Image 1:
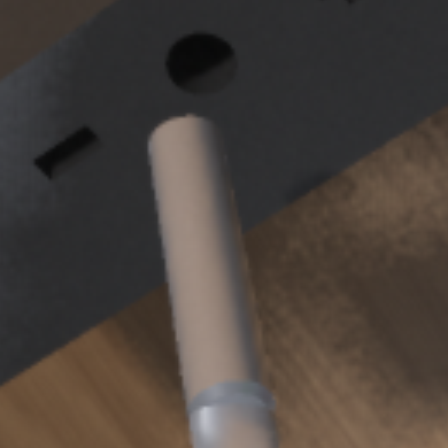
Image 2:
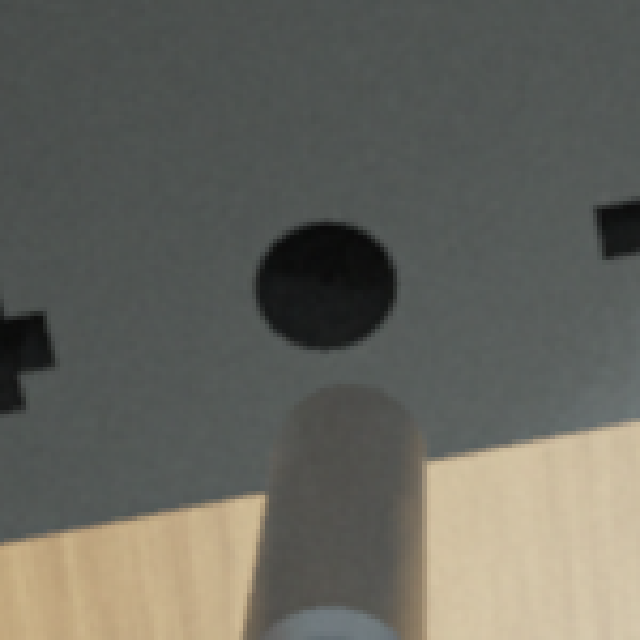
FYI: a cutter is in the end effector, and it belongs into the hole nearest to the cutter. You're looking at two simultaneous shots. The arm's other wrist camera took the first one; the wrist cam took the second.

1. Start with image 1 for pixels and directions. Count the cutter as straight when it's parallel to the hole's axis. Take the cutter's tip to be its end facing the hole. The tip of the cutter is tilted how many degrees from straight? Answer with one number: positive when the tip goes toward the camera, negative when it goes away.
+12°

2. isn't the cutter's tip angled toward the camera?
yes

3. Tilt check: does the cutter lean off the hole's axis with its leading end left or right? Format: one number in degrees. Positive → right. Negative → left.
-10

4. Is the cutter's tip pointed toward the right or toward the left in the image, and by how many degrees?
Toward the left, 10°
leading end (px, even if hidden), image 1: (184, 138)
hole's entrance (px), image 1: (201, 64)
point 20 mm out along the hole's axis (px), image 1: (197, 154)
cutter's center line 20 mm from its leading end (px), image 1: (208, 274)
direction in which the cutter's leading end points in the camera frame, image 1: [-0.11, -0.55, 0.83]
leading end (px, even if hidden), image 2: (349, 456)
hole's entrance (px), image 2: (326, 286)
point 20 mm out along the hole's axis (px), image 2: (329, 465)
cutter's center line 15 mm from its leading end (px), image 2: (342, 544)
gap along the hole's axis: 17.4 mm
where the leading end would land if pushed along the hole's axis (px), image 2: (344, 301)
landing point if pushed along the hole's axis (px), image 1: (189, 61)

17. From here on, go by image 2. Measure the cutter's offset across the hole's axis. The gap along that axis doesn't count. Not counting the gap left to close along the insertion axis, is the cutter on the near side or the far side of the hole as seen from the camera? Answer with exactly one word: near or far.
far

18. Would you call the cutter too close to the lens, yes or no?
No

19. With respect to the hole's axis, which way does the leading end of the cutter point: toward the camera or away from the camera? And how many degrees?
away, 15°

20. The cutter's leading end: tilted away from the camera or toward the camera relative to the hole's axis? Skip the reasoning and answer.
away
